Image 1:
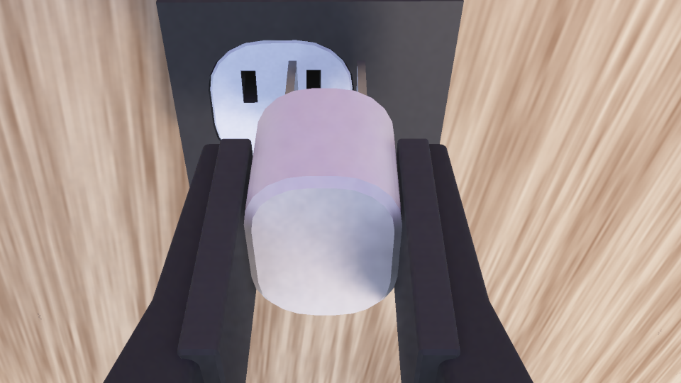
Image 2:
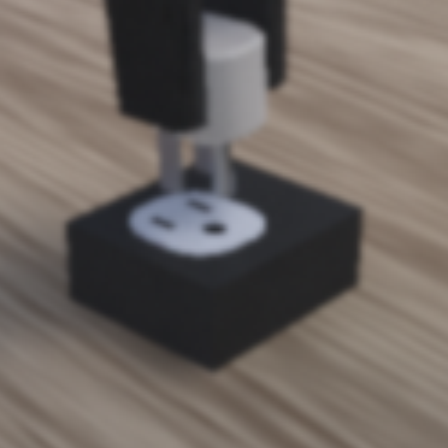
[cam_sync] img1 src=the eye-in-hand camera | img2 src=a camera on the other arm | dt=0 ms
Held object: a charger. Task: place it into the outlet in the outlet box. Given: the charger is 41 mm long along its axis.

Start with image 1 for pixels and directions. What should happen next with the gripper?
Tilt the charger's rear end 3° right, pivoting on its leading end. Shift the charger 0.0090 m left and 0.0053 m to the far side. Then push it straight in.
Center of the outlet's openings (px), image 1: (282,107)
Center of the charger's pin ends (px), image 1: (327,96)
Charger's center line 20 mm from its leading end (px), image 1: (325,164)
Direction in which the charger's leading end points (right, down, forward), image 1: [0.00, -0.69, 0.72]
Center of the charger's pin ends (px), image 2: (204,187)
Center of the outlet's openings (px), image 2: (196,221)
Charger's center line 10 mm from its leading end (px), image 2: (203,151)
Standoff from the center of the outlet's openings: 0.0039 m
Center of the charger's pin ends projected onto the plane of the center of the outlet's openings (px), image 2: (204,202)
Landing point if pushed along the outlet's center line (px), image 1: (326,84)
